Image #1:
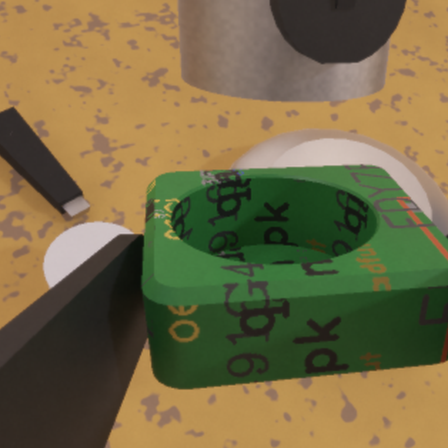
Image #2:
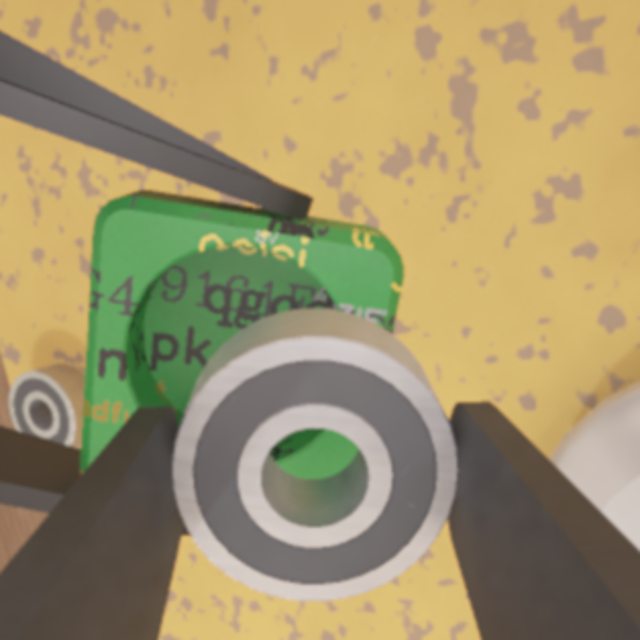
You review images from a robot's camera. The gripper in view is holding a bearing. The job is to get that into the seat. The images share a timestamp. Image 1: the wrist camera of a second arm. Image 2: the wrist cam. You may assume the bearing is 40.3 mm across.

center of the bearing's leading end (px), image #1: (283, 77)
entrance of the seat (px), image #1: (274, 212)
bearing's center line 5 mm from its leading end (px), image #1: (284, 50)
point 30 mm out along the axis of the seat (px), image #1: (277, 52)
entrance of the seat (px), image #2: (238, 362)
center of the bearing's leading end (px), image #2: (313, 435)
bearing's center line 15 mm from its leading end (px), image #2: (314, 471)
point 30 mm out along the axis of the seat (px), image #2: (223, 412)
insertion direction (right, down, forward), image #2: [0.01, -0.40, 0.92]
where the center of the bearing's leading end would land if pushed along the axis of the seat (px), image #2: (312, 394)
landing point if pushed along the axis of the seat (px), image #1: (280, 184)

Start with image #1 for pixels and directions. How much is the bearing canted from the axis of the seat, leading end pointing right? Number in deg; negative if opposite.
-0.8

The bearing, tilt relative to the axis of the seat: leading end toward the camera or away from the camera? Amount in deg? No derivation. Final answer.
toward, 0.7°

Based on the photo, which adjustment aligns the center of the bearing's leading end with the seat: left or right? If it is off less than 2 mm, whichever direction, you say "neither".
neither

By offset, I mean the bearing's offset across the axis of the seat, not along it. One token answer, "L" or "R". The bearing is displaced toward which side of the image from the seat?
R

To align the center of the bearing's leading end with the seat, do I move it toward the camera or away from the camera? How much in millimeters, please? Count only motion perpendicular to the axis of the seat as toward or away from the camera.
toward, 15 mm
